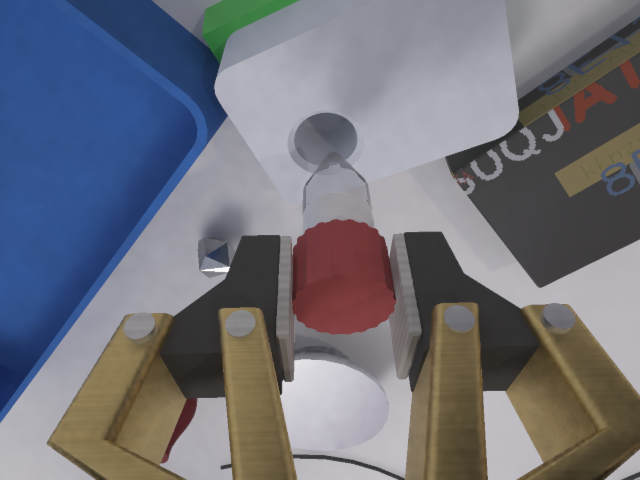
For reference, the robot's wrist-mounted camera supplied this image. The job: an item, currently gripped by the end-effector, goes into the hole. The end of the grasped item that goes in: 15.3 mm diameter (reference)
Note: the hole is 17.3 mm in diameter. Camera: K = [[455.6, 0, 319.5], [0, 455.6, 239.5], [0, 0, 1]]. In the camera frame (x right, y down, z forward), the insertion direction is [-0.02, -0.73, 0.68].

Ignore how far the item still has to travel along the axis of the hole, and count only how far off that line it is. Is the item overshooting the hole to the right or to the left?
right
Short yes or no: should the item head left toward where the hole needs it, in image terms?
Yes
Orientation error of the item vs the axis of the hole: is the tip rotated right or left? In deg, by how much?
0 deg
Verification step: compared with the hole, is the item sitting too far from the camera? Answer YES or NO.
NO
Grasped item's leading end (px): [333, 157]
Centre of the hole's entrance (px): [326, 144]
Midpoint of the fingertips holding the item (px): [340, 261]
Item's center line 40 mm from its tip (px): [342, 285]
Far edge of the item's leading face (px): [333, 164]
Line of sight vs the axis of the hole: 35 deg
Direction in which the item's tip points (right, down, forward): [-0.02, -0.73, 0.68]
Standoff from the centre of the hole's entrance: 10 mm
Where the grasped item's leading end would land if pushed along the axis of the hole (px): [331, 135]
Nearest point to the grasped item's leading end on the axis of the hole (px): [327, 167]
